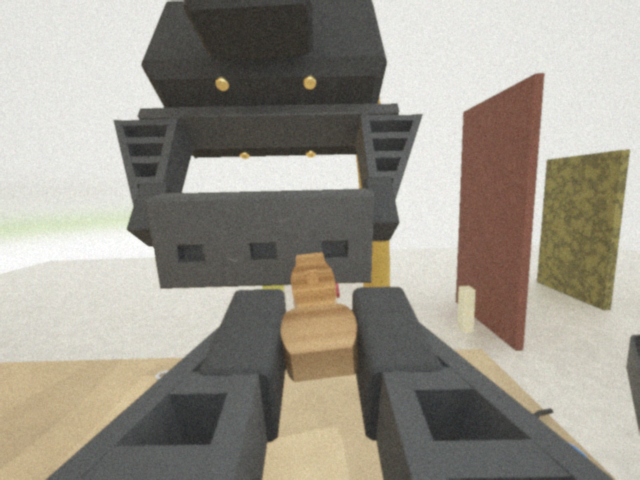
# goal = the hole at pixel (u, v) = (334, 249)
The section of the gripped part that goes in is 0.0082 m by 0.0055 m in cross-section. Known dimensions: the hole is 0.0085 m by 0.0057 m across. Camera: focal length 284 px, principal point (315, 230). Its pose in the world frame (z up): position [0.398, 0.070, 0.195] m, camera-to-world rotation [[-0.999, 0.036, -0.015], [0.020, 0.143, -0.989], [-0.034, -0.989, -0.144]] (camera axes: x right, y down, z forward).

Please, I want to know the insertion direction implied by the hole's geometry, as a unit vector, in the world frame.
[0.00, -0.99, 0.10]
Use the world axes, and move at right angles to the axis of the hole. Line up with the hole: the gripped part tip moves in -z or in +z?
+z
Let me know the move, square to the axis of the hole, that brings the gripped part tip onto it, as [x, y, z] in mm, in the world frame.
[-8.3, 0.2, 1.9]
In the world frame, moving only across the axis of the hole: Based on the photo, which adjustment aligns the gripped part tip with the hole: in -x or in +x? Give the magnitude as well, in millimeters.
8.3 mm -x
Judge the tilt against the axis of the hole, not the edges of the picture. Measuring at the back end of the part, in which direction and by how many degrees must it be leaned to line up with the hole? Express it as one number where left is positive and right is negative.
+2°
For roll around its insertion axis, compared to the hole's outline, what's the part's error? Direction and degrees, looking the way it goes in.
Counterclockwise 4°
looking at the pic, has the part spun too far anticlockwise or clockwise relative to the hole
anticlockwise
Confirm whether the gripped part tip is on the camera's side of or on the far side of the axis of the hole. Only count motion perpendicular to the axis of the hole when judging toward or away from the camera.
Far side
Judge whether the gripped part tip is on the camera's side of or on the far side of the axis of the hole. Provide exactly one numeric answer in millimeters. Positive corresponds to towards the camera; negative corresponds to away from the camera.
-1.0
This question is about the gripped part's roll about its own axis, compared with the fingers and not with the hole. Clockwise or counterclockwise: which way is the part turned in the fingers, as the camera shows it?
counterclockwise
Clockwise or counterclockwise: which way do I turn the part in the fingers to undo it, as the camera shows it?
clockwise
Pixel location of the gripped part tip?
(310, 261)
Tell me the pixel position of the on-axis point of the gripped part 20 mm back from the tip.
(313, 289)
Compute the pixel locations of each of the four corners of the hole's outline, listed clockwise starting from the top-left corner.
(321, 241), (347, 241), (347, 257), (322, 258)
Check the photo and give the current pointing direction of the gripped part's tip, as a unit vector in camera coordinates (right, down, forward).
[-0.06, -0.24, 0.97]
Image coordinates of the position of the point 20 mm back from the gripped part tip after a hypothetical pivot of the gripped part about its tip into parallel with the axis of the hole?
(310, 289)
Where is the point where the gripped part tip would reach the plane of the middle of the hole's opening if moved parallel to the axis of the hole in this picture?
(310, 256)
